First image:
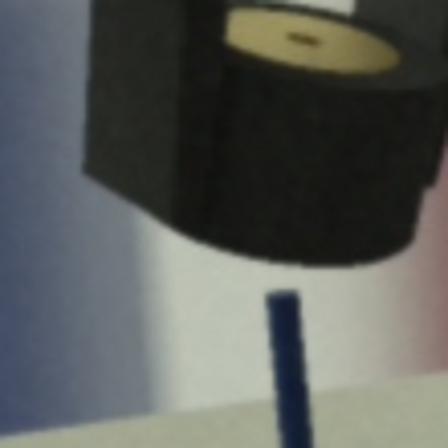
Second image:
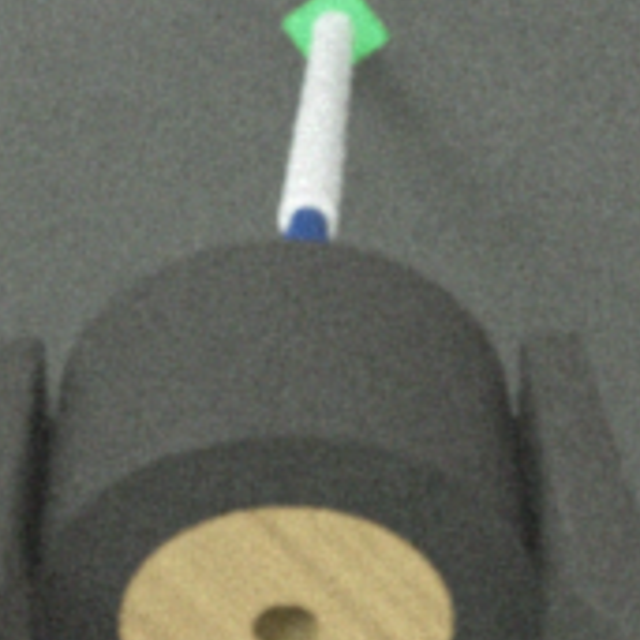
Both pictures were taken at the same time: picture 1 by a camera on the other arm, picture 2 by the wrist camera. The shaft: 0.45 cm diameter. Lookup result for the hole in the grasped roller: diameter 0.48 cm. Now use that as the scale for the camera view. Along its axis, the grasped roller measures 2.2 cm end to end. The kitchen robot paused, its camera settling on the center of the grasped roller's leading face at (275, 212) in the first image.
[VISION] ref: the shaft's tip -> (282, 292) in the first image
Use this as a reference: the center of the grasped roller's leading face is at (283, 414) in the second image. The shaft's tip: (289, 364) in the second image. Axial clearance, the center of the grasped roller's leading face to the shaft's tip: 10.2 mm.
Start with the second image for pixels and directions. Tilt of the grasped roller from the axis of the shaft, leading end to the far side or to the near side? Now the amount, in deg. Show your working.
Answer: If it were straight, the grasped roller would be seen about 24° from end-on
It's seen about 42° from end-on
Its tail end leans 42 - 24 = 18° to the far side, so its leading end points to the near side
So: 18° to the near side
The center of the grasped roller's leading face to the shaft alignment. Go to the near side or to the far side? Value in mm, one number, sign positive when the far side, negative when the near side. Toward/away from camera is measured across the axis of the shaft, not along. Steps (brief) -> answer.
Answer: The second image: leading end at (283, 414), shaft at (289, 364)
The first image: leading end at (275, 212), shaft at (282, 292)
Let g be the gap along the axis, d the offset away from the second image's camera, and s the offset to the right in the second image
s ≈ 0.1 mm
In the second image it looks 3.9 mm out along the axis: 0.38 g + 0.93 d = 3.9
In the first image it looks 10.0 mm out along the axis: 0.98 g - 0.18 d + 0.12 s = 10.0
Solving: g = 10.2 mm, d = 0.0 mm
So: 0.0
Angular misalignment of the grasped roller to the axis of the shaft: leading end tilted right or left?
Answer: Left
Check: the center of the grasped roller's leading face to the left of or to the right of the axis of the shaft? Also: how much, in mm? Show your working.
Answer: Leading end at (283, 414), shaft at (289, 364)
Gap along the axis ≈ 10.2 mm
Pushed straight on, it lands at (290, 365)
Its miss has a component of 1.2 px right
Scale that way ≈ 12.03 px/mm
Offset = 1.2 / 12.03 = 0.1 mm
So: 0.1 mm right
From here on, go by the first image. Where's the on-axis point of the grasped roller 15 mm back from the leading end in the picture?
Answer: (295, 95)
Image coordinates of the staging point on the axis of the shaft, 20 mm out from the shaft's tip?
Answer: (266, 132)
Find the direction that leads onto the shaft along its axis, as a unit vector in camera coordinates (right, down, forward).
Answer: [0.07, 0.96, 0.28]
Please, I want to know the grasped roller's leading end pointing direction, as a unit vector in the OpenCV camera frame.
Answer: [-0.20, 0.88, 0.44]
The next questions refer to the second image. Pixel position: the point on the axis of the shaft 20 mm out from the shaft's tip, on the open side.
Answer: (275, 467)
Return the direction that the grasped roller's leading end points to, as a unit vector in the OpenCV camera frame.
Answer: [0.00, -0.55, 0.83]
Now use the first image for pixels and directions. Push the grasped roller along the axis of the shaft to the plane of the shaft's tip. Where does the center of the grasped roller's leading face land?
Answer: (282, 292)
